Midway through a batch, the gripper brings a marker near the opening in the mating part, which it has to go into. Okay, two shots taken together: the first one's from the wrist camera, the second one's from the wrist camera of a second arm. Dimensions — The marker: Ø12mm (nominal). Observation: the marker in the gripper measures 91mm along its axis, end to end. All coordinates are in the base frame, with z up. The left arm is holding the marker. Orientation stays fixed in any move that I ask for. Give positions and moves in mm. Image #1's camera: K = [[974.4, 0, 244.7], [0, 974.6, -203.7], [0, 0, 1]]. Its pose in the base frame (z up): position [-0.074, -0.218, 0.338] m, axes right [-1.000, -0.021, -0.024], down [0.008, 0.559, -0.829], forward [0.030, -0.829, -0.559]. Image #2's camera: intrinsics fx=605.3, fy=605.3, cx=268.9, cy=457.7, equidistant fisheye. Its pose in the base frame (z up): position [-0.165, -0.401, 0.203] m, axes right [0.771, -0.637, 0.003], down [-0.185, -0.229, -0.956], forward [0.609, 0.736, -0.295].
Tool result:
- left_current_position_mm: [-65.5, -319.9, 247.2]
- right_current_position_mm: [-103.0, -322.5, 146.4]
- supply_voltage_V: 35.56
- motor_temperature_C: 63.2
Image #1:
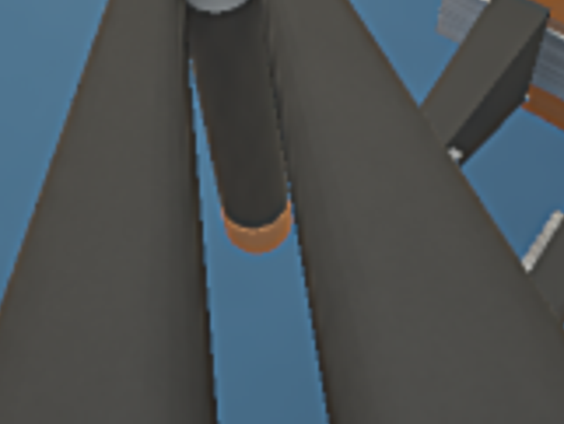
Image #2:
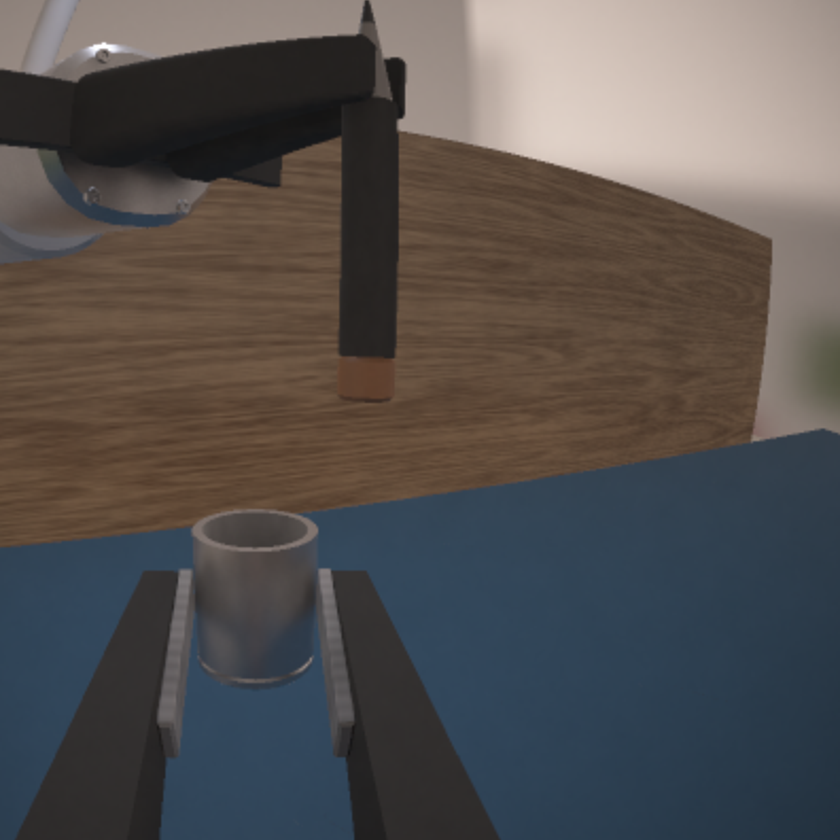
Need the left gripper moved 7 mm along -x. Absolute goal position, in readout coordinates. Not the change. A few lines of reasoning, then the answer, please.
Now at [-65.5, -319.9, 247.2]
Move by [-7.0, 0.0, 0.0]
x: -65.5 - 7.0 = -72.5
y: -319.9 + 0.0 = -319.9
z: 247.2 + 0.0 = 247.2
So: [-72.5, -319.9, 247.2]
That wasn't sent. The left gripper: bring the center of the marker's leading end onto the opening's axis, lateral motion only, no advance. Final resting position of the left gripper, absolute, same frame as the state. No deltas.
[-94.5, -319.4, 248.6]
